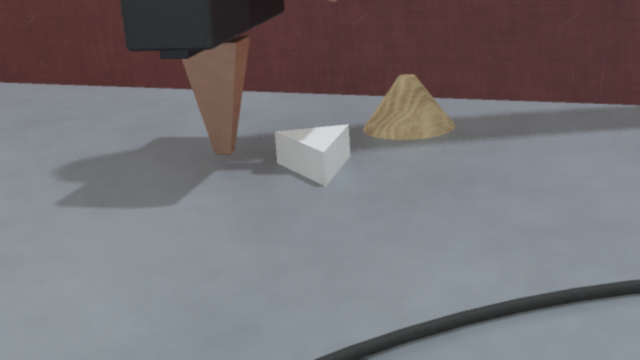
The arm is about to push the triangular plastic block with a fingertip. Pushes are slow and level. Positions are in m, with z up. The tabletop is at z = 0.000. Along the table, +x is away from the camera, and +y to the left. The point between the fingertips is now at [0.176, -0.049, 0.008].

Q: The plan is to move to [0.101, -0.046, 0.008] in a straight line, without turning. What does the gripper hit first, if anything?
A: Nothing
